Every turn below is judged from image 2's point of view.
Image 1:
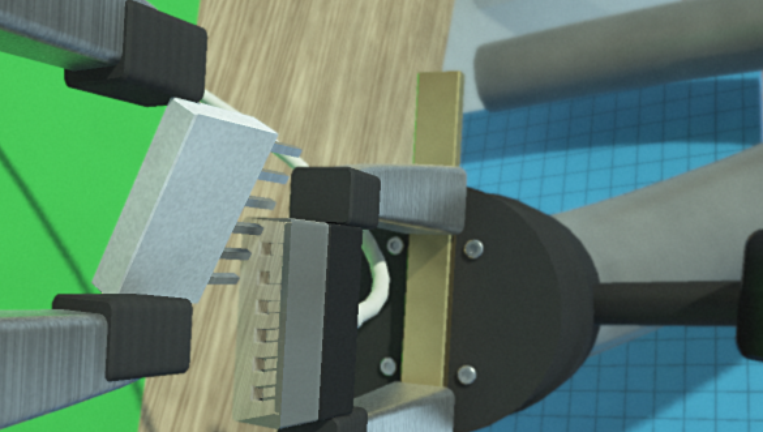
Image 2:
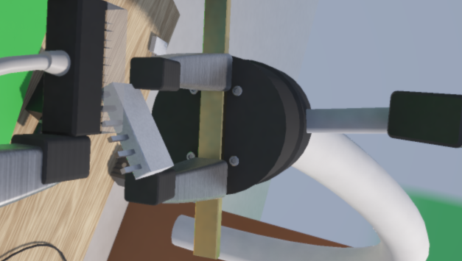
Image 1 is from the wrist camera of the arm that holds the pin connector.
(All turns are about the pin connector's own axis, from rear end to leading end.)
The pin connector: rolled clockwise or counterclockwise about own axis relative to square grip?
Counterclockwise

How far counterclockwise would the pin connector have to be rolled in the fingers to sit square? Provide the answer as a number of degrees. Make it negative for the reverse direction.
-29.0
